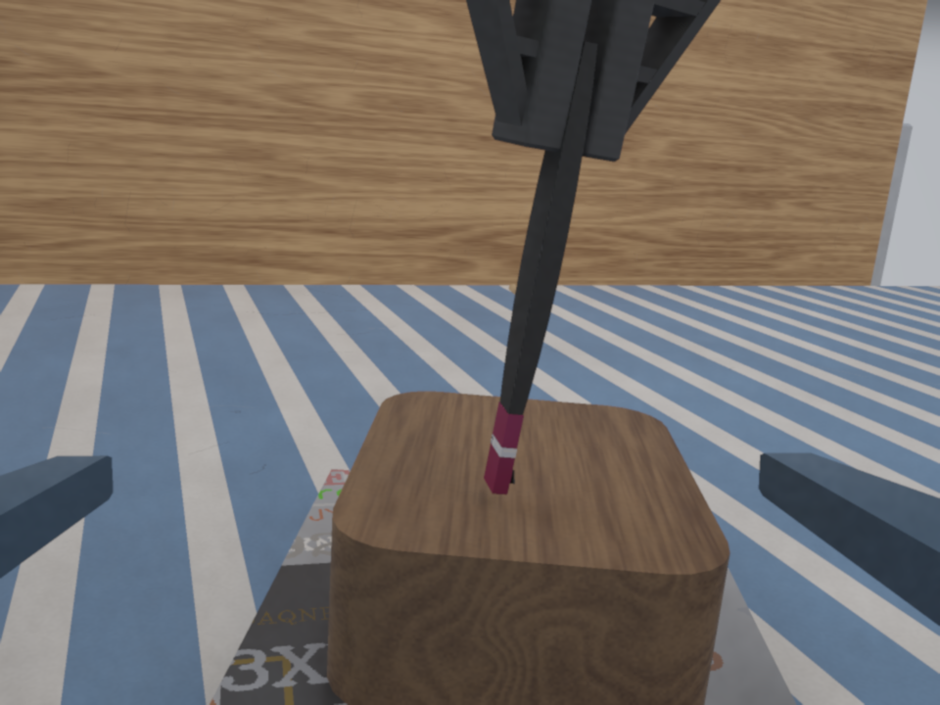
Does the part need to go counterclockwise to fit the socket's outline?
No
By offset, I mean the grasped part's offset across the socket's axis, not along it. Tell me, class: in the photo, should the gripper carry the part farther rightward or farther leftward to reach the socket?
It should carry it farther rightward.
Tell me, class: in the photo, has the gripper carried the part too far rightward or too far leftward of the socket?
It has carried it too far leftward.
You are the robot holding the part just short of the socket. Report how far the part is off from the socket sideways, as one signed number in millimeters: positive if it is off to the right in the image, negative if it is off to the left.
-1.3 mm
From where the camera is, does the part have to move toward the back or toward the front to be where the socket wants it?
back
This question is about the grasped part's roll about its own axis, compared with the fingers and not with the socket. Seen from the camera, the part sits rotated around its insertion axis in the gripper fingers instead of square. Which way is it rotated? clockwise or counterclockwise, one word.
clockwise
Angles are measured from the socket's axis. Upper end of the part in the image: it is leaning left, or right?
right
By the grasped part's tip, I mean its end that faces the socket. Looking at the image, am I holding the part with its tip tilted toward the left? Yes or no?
Yes
